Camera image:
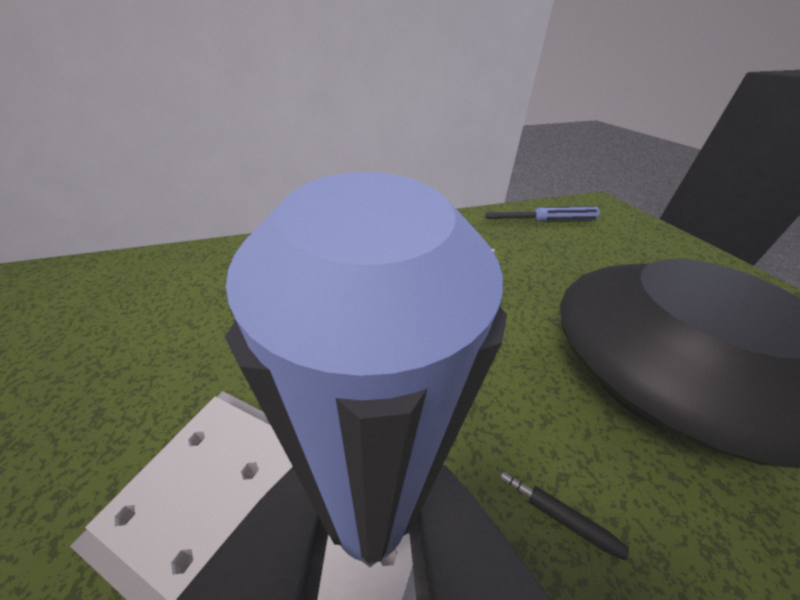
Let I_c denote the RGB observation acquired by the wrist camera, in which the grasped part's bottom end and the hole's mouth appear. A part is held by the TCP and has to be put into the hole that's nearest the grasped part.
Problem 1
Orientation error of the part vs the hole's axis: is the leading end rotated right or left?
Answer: Left

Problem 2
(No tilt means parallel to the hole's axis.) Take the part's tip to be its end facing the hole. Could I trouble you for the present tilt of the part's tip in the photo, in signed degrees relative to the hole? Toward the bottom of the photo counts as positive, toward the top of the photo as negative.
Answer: -5°

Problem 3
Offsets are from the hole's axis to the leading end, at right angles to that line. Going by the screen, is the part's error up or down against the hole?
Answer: The error is down on the screen.

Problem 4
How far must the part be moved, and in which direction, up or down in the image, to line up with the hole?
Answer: 3.3 mm up
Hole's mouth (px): (387, 553)
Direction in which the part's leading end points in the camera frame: [-0.03, 0.72, 0.70]

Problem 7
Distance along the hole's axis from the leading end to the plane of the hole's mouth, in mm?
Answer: Can't tell exactly when looking along the axis: roughly 15 to 31 mm. A side view would settle it.
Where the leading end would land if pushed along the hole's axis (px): (372, 565)
